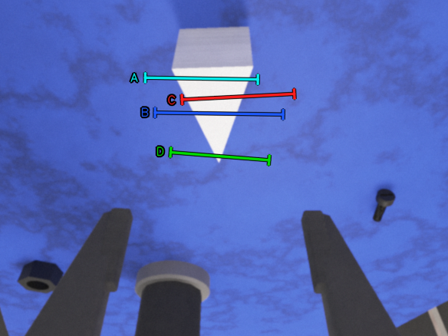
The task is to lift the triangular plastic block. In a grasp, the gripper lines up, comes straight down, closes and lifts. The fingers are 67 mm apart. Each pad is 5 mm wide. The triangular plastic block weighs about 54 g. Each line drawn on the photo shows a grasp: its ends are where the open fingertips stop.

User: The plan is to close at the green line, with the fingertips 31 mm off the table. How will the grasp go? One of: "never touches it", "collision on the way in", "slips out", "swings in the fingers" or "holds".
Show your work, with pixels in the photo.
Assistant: Open fingertips: [170, 152] and [269, 160]
Way in: clear.
Between the pads: nothing. They close 5 mm to the side of it.
Answer: never touches it
